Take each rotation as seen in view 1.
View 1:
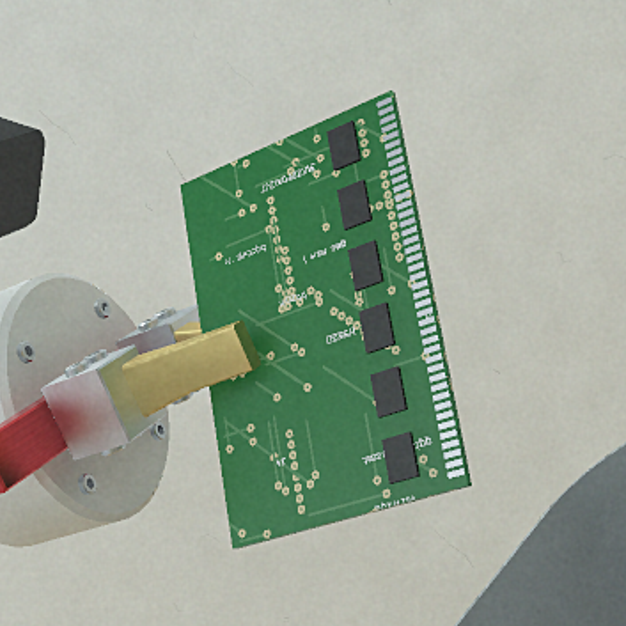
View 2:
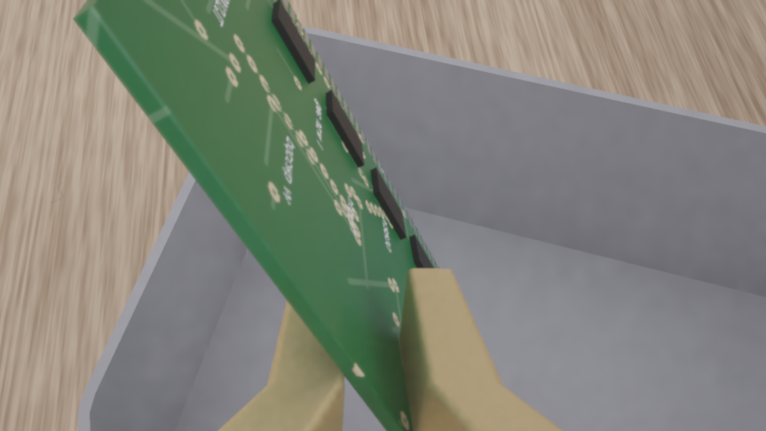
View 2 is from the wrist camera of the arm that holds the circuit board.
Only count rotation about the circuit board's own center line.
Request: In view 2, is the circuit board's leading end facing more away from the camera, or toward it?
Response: Away

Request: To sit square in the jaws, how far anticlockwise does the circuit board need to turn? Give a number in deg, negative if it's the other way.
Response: 30

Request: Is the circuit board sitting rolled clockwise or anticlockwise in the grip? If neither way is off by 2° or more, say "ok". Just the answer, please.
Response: Clockwise
